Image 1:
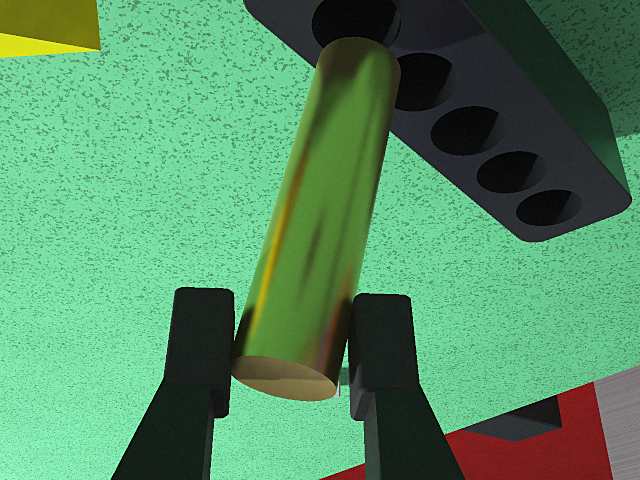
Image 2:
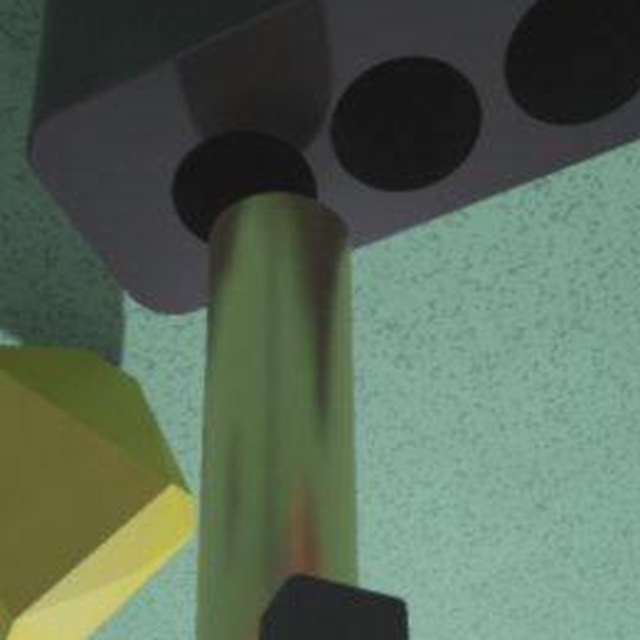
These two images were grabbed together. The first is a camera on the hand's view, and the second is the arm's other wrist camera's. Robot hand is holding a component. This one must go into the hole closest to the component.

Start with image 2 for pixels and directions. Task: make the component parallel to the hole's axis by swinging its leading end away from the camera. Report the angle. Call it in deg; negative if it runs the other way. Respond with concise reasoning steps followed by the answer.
If it were straight, the component would be seen about 40° from end-on
It's seen about 50° from end-on
Its rear end leans 50 - 40 = 10° away from the camera, so its leading end points towards the camera
Final answer: 10

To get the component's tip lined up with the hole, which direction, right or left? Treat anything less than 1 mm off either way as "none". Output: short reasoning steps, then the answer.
Leading end at (280,243), hole at (244,195)
Gap along the axis ≈ 8.4 mm
Pushed straight in, it lands at (277,198)
Its miss has a component of 32.2 px right
Scale that way ≈ 8.05 px/mm
Offset = 32.2 / 8.05 = 4.0 mm
Final answer: left

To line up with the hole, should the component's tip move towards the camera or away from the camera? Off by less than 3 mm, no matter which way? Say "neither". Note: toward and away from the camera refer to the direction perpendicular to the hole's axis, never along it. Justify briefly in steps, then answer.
Image 2: leading end at (280,243), hole at (244,195)
Image 1: leading end at (359,70), hole at (356,25)
Let g be the gap along the axis, d the offset away from image 2's camera, and s the offset to the right in image 2
s ≈ 4.0 mm
In image 2 it looks 5.5 mm out along the axis: 0.61 g + 0.79 d - 0.02 s = 5.5
In image 1 it looks 0.5 mm across the axis (right is positive): -0.96 d + 0.27 s = 0.5
Solving: g = 8.4 mm, d = 0.6 mm
Final answer: neither

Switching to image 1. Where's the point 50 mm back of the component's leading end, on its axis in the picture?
(304,286)

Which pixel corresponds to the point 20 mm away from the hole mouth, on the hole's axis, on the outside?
(357,98)

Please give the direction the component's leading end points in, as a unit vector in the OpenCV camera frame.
[0.20, -0.83, 0.52]

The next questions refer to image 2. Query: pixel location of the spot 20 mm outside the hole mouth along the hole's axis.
(250,308)

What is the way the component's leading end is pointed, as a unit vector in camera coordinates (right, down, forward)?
[-0.01, -0.92, 0.39]

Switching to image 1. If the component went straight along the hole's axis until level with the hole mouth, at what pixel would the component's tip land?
(358,41)
